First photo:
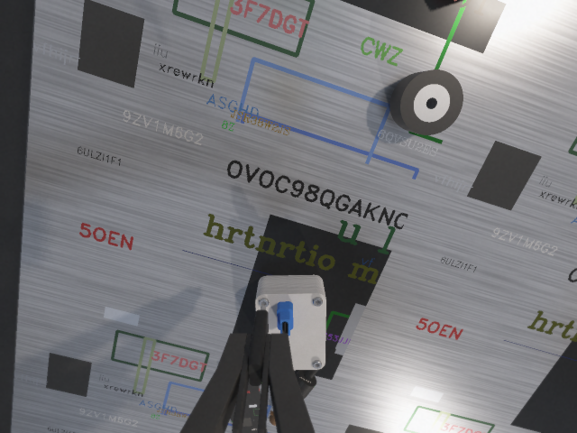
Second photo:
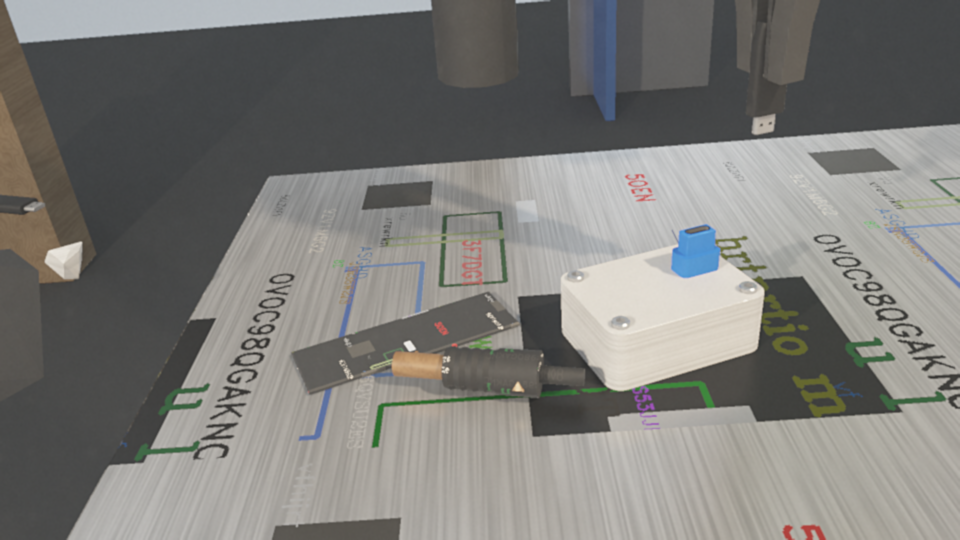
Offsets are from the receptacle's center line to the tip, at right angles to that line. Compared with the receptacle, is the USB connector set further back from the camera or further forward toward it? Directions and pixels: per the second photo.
Further back
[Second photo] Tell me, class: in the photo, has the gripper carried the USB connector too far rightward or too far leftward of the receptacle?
It has carried it too far rightward.
